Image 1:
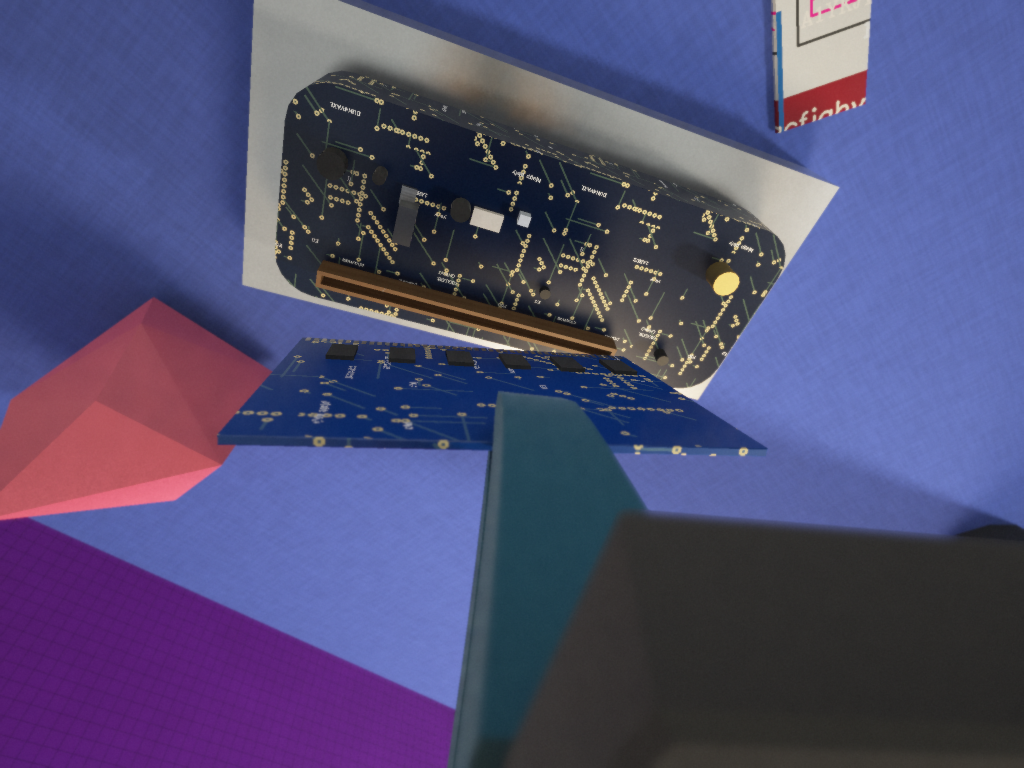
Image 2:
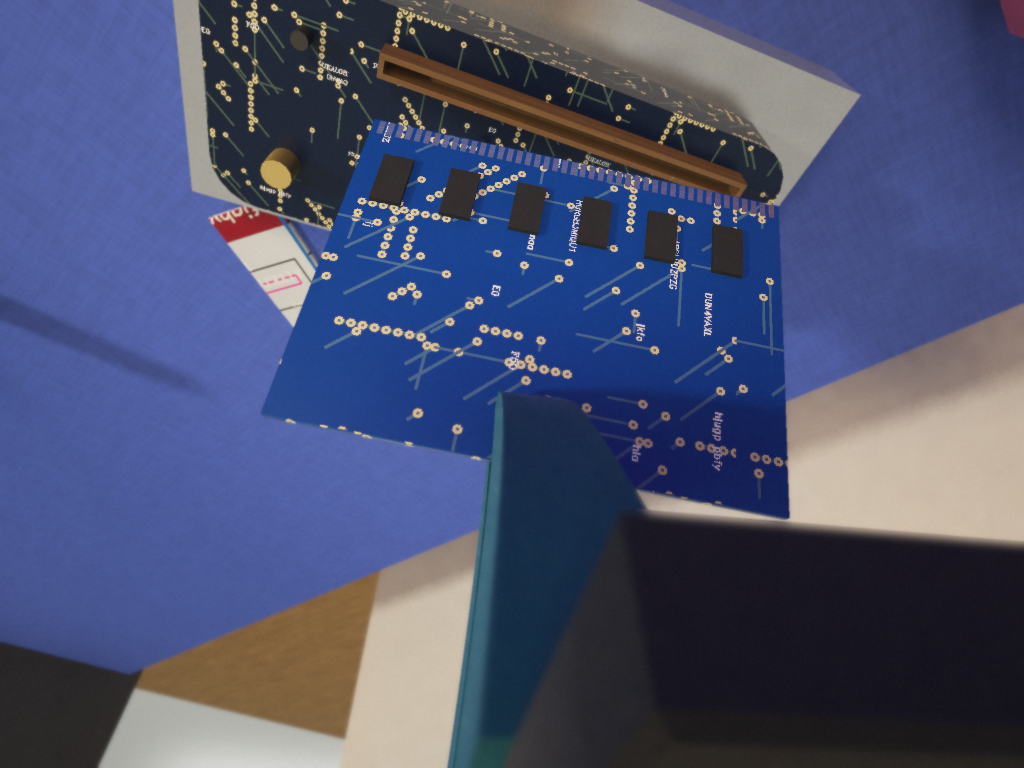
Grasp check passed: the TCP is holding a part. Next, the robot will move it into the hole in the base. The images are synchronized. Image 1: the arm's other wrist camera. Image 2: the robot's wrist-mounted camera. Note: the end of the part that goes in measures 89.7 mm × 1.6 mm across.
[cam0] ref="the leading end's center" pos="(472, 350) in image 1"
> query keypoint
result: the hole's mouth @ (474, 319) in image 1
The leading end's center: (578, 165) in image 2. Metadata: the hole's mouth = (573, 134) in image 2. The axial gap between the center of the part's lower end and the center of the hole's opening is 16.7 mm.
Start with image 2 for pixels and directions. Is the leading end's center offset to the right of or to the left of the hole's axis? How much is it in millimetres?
Right, 0.3 mm
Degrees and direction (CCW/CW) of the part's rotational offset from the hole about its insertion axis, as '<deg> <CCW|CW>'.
10 CCW
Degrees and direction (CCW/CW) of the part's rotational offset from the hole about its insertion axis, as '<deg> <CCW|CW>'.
10 CCW
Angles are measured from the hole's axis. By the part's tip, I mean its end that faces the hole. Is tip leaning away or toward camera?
toward
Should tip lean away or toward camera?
away
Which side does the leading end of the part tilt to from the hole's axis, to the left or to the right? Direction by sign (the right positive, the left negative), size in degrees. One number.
+12
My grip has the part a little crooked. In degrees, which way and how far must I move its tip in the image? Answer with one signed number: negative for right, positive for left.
12°
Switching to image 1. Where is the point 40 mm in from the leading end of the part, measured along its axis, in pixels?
(493, 393)
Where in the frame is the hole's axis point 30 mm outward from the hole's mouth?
(472, 378)
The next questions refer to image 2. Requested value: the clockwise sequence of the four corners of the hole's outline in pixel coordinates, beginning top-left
(389, 61), (736, 187), (730, 196), (387, 75)
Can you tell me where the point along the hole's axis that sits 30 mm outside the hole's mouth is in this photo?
(580, 194)
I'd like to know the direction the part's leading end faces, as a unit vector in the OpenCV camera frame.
[0.17, -0.90, 0.41]
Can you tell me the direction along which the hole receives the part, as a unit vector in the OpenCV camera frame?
[0.03, -0.72, 0.70]
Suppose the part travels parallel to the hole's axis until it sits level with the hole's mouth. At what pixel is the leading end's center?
(574, 134)
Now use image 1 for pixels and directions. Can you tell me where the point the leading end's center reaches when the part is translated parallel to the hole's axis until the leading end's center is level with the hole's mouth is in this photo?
(473, 319)
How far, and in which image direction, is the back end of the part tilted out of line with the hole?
7° to the right
